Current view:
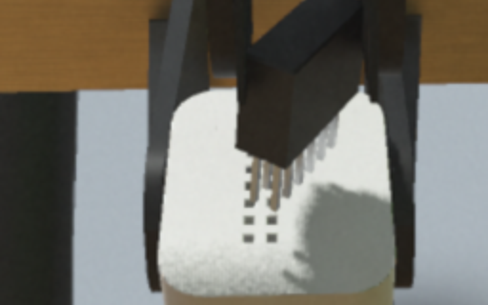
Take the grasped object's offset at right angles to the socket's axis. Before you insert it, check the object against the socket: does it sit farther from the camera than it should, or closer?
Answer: Closer
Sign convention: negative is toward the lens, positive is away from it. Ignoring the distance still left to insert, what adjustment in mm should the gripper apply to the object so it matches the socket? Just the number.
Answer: 2.2
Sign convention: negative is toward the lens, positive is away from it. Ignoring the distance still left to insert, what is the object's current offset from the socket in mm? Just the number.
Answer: -2.2
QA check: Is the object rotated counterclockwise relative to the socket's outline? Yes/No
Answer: No
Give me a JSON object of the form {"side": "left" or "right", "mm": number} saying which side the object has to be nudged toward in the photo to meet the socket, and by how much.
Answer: {"side": "left", "mm": 3.7}
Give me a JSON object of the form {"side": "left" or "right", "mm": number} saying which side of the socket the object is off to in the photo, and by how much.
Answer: {"side": "right", "mm": 3.7}
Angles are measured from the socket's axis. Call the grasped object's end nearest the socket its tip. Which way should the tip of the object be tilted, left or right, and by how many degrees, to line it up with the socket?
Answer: Right, 6 degrees
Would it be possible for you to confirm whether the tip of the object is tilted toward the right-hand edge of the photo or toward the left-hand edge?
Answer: It is tilted toward the left-hand edge.
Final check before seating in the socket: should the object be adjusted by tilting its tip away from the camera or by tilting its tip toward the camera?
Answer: It should be adjusted by tilting its tip 8° away from the camera.
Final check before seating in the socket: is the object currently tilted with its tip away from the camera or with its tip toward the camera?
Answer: It is tilted with its tip 8° toward the camera.
